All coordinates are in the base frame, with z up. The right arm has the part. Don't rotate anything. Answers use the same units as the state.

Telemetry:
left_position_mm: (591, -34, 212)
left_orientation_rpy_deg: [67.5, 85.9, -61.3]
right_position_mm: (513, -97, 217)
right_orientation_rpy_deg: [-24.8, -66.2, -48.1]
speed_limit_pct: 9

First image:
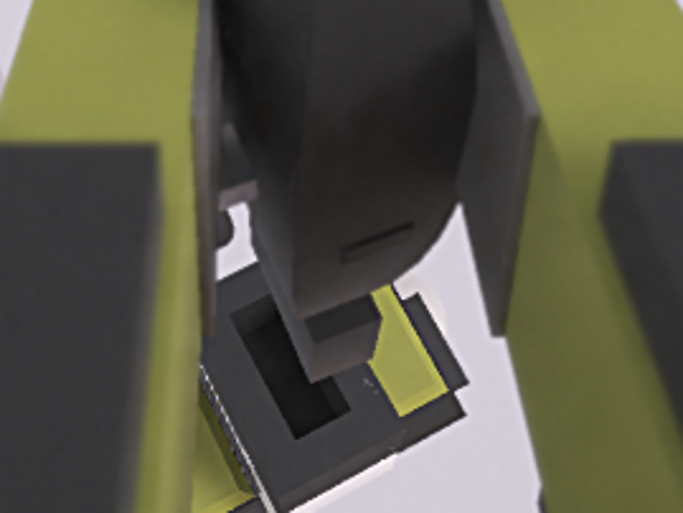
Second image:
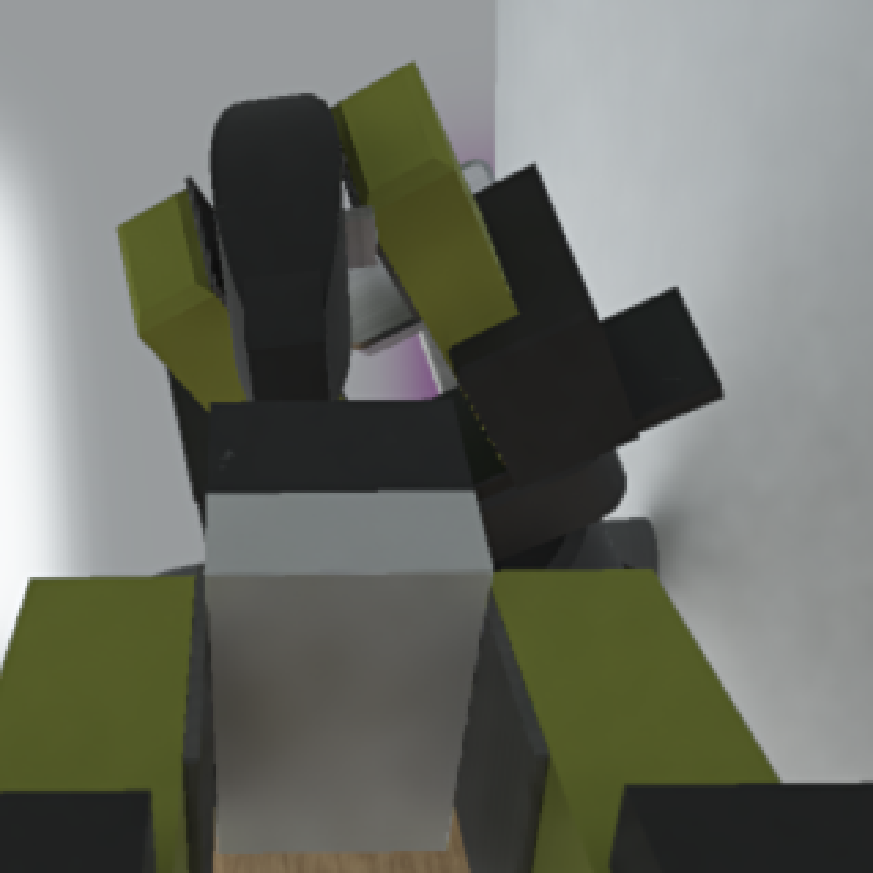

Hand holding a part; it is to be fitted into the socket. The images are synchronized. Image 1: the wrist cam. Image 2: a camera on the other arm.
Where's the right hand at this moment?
(513, -97, 217)
